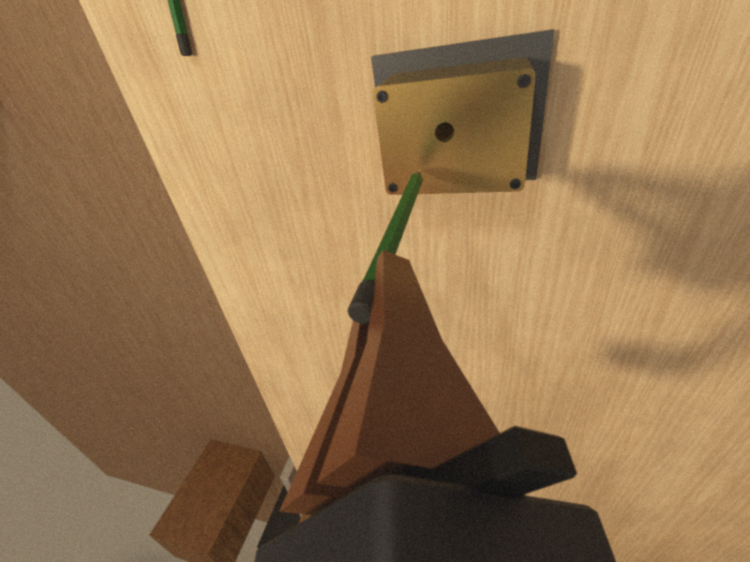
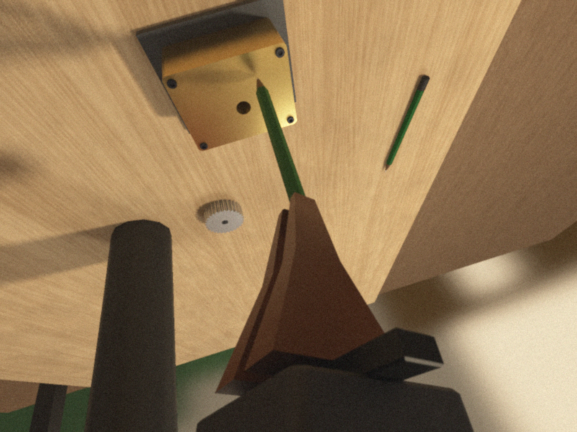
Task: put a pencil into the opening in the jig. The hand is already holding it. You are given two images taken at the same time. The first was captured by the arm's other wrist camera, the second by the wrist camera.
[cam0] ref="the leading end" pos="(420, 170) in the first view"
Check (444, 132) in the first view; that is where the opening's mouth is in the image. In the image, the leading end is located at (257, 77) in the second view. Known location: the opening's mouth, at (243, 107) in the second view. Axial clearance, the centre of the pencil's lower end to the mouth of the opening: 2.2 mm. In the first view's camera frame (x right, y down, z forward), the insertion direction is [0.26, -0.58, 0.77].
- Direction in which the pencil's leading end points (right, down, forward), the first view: [0.24, -0.54, 0.81]
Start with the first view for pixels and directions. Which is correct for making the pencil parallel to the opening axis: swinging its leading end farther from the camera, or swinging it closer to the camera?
Closer
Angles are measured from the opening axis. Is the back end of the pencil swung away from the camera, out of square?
No
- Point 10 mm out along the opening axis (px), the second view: (245, 115)
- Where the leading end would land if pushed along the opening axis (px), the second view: (256, 75)
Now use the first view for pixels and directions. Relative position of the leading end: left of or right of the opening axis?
Left
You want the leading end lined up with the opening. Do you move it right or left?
Right
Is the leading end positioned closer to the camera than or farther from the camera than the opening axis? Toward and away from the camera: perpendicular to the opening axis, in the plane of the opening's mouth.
Farther
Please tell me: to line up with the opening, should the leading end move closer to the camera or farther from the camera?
Closer
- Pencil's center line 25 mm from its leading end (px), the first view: (414, 183)
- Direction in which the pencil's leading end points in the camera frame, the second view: [-0.24, -0.81, 0.54]
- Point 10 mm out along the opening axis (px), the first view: (442, 137)
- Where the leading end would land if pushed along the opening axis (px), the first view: (420, 169)
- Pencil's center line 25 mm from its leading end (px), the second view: (263, 97)
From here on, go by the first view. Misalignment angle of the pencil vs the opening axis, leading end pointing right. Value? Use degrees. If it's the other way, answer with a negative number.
-0.5
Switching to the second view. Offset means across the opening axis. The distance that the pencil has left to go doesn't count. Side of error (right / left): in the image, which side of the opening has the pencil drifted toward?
Right
